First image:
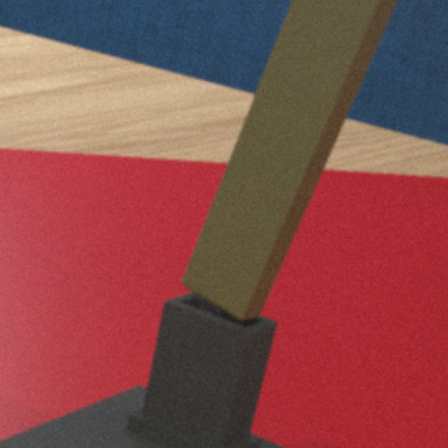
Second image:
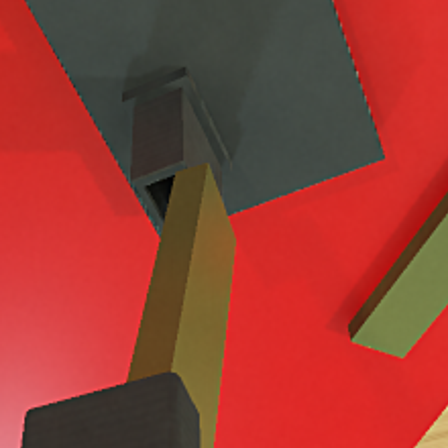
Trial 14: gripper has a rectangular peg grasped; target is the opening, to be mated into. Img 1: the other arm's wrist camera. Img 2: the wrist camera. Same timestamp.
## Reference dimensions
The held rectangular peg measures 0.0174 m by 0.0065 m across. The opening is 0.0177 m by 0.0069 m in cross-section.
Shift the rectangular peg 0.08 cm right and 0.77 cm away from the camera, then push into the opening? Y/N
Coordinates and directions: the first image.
No. Swing the rectangular peg's tail end 9° left, pivoting on its tip. Turn it 4° counterclockwise, as seen from its tail end. Then make that move, and guide it straight in.
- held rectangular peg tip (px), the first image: (218, 302)
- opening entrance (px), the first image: (220, 310)
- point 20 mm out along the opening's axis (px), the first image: (239, 224)
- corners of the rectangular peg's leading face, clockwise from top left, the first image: (184, 286), (198, 284), (253, 317), (239, 320)
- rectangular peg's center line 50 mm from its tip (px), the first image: (311, 78)
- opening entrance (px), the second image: (179, 214)
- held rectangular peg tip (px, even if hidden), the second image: (207, 204)
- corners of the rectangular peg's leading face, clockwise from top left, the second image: (182, 172), (205, 165), (231, 235), (208, 241)
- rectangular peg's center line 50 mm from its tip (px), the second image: (181, 360)
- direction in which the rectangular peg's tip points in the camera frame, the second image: [0.11, -0.60, 0.79]
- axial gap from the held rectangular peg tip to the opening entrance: 0.46 cm
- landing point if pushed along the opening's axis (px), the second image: (206, 190)
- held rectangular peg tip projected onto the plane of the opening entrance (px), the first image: (214, 321)
